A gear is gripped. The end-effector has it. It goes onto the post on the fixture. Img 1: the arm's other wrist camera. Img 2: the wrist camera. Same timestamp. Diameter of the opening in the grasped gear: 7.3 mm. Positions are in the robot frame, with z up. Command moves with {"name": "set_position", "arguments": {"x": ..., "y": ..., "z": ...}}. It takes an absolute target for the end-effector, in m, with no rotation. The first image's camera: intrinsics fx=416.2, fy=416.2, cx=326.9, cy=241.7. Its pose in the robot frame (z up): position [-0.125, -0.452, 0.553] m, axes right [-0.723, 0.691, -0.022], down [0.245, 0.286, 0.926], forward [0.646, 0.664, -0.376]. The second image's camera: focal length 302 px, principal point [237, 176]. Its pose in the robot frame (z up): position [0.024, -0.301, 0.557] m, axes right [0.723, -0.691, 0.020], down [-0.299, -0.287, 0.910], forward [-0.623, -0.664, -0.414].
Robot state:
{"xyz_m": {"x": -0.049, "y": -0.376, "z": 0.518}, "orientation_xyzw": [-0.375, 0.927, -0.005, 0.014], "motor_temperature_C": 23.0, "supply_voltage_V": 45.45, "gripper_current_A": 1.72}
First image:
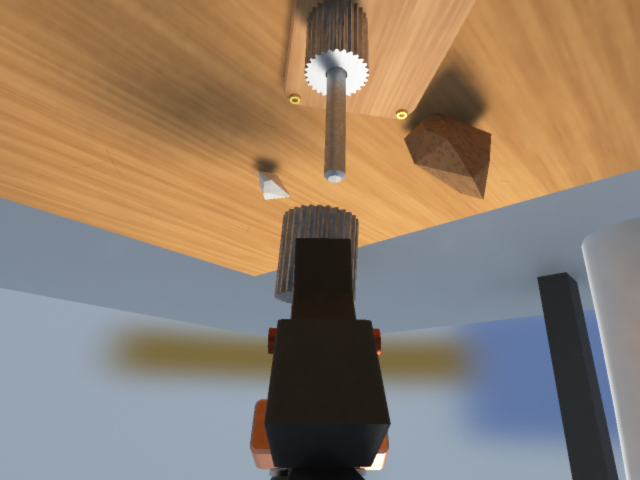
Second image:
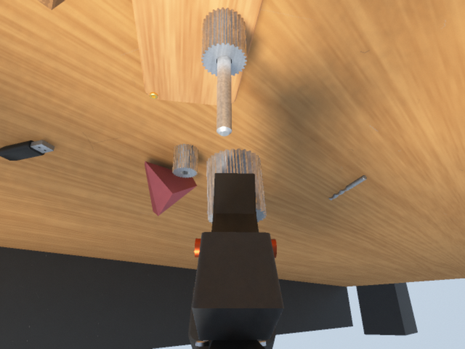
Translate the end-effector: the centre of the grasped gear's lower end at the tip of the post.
{"name": "set_position", "arguments": {"x": -0.051, "y": -0.373, "z": 0.504}}

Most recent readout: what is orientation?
[-0.375, 0.927, -0.005, 0.014]
